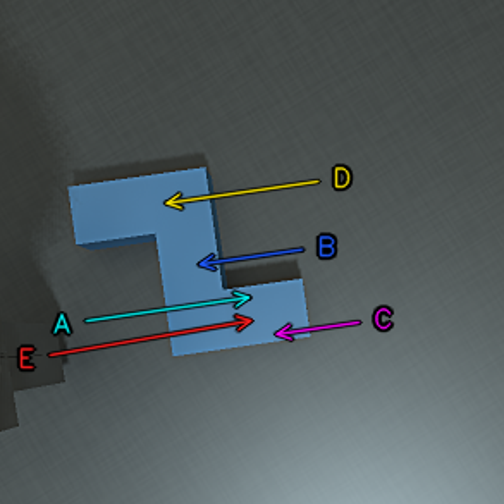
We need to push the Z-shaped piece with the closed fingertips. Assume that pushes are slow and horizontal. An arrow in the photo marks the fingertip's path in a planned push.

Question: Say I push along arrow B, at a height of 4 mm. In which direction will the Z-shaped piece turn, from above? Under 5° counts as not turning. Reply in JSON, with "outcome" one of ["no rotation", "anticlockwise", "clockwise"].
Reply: {"outcome": "no rotation"}
